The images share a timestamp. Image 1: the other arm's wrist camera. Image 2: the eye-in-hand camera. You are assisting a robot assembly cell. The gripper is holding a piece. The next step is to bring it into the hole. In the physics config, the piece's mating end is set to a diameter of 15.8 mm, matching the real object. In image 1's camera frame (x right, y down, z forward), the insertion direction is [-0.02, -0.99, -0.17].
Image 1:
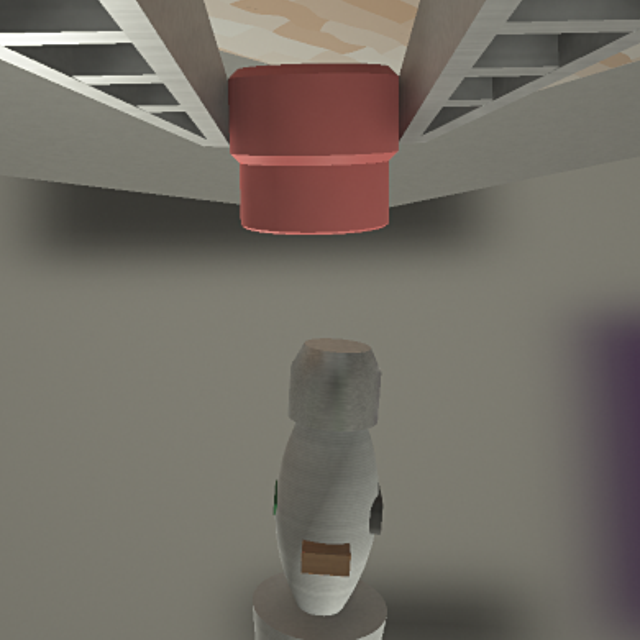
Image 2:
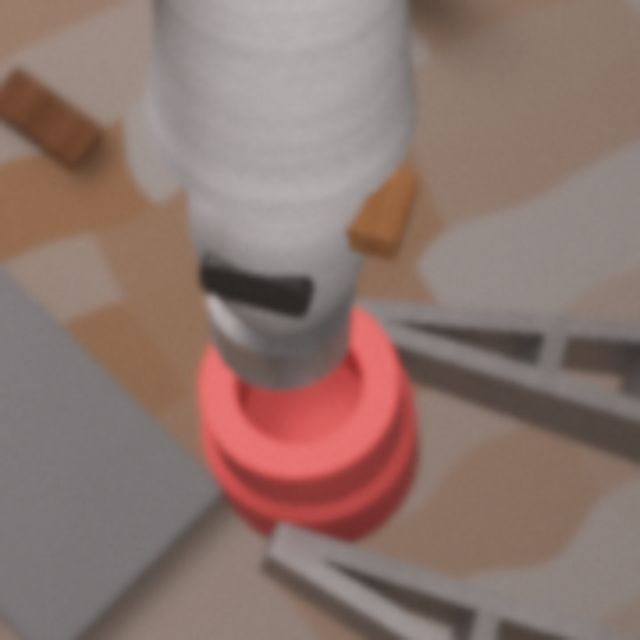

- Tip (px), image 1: x=337, y=345
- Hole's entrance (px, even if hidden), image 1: x=314, y=223
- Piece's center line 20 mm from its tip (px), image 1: x=329, y=457
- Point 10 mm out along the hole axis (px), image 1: x=315, y=281
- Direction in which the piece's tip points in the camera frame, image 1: [0.06, -0.99, -0.08]
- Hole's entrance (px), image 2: x=298, y=382
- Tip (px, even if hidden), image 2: x=281, y=342
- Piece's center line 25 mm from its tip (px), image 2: x=281, y=230
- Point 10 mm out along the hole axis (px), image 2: x=290, y=350
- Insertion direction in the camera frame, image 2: [0.14, 0.47, 0.87]
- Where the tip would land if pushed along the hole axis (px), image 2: x=300, y=411
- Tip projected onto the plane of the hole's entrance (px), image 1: x=336, y=224
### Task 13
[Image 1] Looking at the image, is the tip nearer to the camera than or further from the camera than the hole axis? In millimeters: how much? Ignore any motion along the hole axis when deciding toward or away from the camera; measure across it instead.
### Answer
1.2 mm nearer
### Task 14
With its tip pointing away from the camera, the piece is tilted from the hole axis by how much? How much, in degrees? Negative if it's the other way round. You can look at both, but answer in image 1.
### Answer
5.2
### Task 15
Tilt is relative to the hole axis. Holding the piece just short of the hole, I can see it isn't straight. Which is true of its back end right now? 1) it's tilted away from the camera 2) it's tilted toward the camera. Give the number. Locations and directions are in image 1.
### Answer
2
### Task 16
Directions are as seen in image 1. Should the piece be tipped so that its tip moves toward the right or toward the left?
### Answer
Its tip should move toward the left.
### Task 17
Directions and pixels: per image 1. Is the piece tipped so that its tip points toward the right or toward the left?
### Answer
Its tip points toward the right.
